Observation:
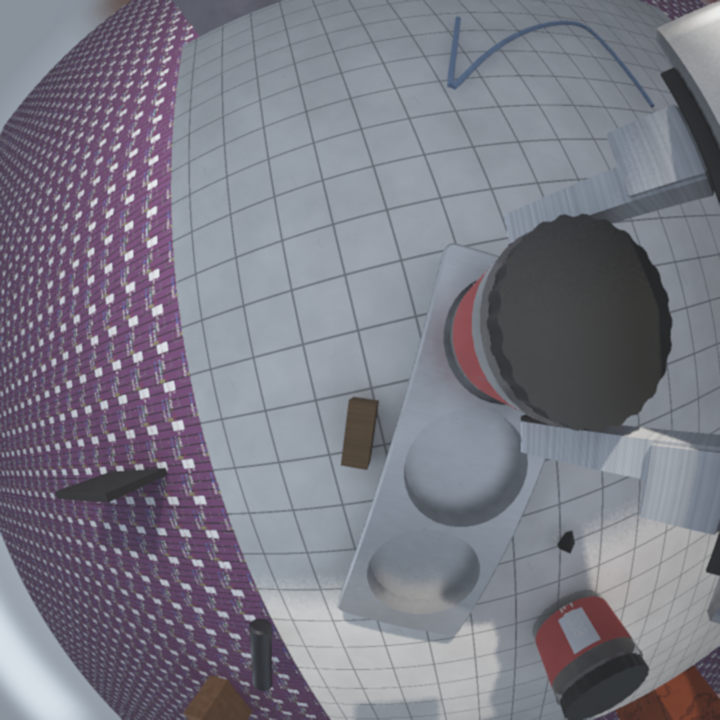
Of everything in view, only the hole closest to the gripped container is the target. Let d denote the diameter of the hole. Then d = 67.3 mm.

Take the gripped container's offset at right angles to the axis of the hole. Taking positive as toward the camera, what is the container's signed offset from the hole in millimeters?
-1.1 mm
